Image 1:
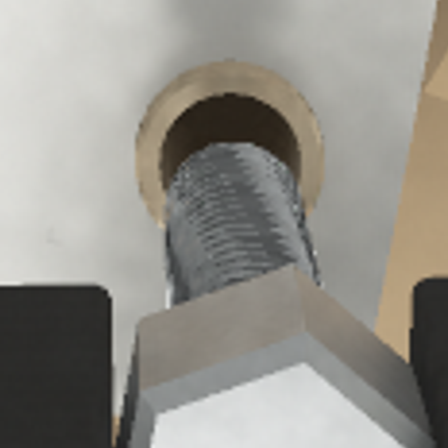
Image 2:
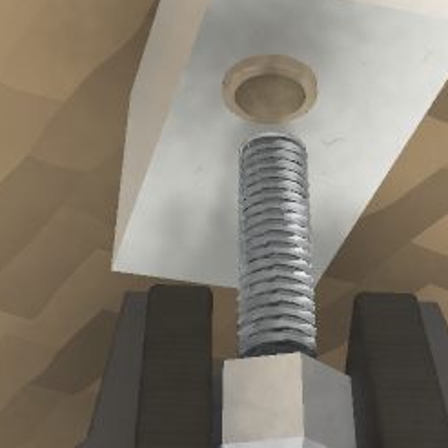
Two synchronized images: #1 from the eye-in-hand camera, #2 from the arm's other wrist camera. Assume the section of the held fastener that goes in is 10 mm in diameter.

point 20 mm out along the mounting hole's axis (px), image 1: [242, 267]
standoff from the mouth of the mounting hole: 9.5 mm
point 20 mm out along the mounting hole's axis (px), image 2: [273, 214]
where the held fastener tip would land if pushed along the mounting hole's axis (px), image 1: [227, 163]
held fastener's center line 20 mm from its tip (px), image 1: [248, 324]
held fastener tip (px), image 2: [272, 149]
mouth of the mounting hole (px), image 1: [230, 164]
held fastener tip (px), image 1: [232, 208]
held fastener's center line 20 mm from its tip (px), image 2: [275, 280]
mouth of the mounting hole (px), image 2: [269, 96]
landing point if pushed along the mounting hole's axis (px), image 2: [271, 97]

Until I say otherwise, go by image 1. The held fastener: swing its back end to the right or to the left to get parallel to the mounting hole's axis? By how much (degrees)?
0°
